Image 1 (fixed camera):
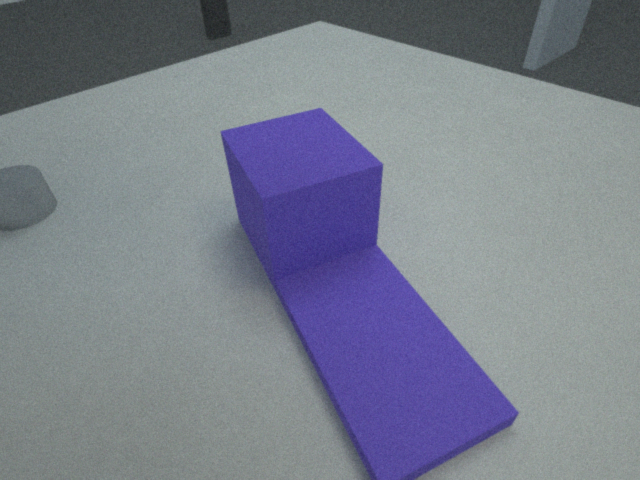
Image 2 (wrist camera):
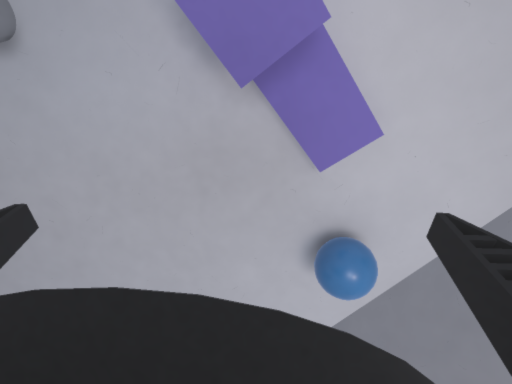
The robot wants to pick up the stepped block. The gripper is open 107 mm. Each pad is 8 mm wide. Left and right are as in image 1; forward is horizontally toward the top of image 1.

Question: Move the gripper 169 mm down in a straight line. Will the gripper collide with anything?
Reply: Yes
